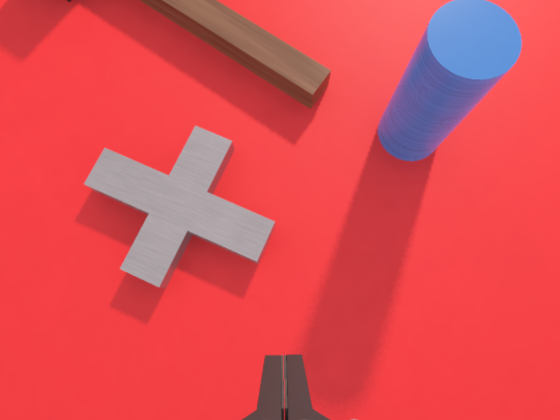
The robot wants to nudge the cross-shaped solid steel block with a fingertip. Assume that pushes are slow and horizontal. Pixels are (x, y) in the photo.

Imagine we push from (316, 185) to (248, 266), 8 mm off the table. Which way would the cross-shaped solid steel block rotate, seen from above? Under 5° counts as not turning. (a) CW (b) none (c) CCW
a
